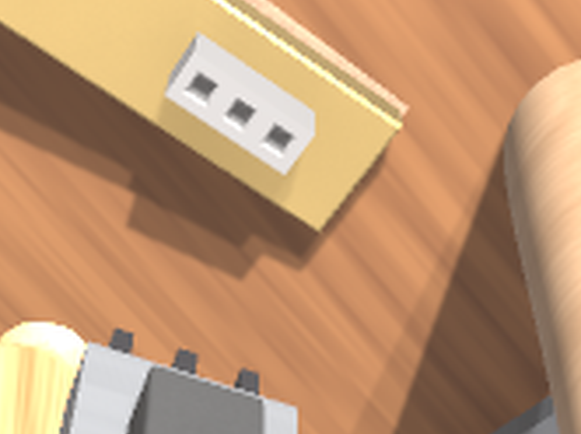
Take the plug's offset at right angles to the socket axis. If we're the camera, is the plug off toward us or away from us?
toward us
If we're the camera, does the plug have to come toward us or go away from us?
away from us
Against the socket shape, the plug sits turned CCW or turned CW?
CCW
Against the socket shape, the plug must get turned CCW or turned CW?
CW
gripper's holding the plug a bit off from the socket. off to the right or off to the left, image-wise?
to the left
